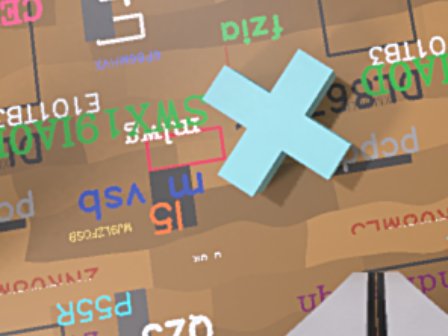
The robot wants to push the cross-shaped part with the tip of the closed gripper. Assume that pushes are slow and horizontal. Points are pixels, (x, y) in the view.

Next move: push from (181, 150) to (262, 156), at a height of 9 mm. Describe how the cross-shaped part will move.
It slides, and turns counterclockwise by about 30° (seen from above).

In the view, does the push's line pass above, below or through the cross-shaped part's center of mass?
Below it

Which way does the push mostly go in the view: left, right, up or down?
right
